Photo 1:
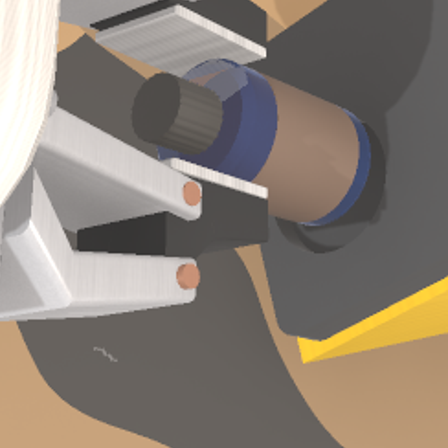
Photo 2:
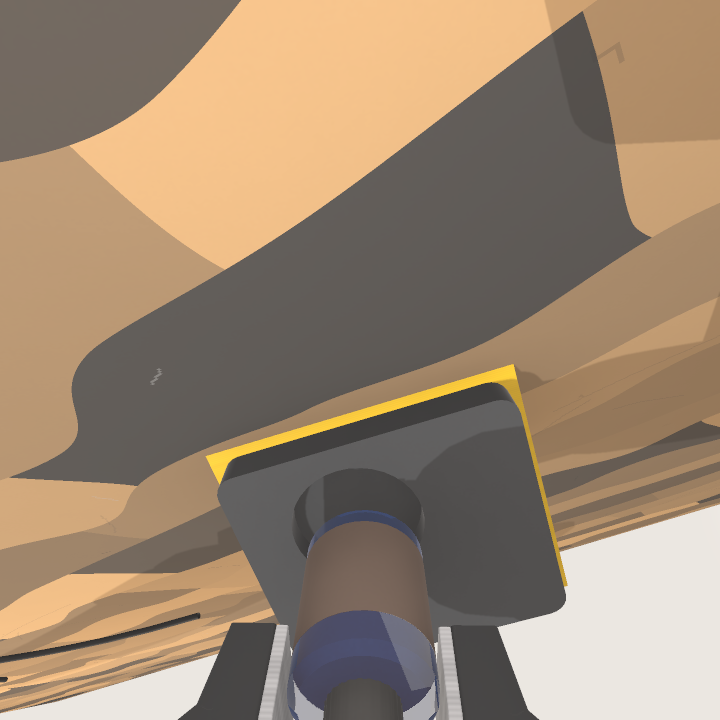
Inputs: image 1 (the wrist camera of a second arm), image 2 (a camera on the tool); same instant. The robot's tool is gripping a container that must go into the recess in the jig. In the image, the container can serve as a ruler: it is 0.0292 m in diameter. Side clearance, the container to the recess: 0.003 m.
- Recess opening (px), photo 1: (326, 182)
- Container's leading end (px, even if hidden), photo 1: (326, 167)
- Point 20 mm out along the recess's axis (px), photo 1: (275, 161)
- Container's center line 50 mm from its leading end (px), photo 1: (175, 113)
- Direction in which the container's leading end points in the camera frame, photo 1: [0.61, 0.27, 0.74]
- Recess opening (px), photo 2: (358, 525)
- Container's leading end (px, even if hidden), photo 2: (364, 553)
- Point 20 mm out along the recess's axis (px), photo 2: (359, 579)
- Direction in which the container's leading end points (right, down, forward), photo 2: [0.01, -0.34, 0.94]
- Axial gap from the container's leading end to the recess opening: 5.9 mm
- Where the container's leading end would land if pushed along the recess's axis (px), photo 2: (364, 538)
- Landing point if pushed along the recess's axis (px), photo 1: (340, 173)

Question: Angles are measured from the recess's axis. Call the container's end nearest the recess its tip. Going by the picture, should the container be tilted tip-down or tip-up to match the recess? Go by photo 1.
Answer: tip-down

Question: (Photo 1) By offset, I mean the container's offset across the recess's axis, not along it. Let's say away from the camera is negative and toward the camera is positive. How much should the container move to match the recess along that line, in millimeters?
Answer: -3.1 mm

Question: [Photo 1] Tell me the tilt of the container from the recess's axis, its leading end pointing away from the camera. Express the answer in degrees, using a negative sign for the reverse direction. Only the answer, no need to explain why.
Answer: 0
